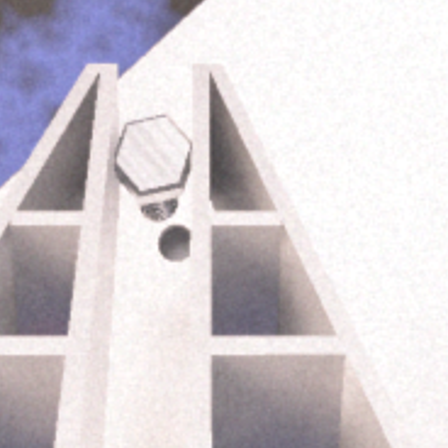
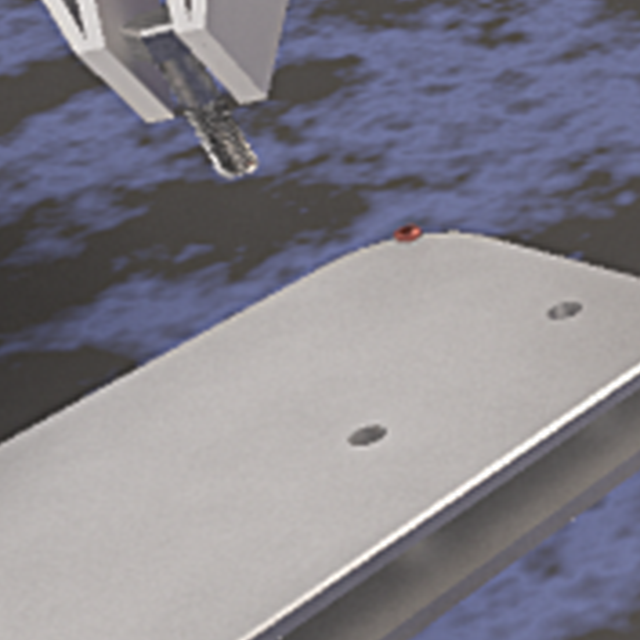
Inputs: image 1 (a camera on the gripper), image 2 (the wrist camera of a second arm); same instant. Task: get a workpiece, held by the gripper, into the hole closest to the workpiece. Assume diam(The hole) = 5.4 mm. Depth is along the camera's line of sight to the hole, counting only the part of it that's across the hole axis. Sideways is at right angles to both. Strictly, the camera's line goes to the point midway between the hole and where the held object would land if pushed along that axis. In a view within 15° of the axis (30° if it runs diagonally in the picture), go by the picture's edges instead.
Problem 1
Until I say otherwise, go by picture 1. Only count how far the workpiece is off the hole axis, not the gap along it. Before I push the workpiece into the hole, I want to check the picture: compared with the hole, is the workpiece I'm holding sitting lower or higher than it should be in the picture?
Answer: lower
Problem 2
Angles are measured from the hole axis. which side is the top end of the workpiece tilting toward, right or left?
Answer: right
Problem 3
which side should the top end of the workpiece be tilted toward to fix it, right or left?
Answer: left
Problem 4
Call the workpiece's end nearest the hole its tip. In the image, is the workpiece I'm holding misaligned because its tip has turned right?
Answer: No
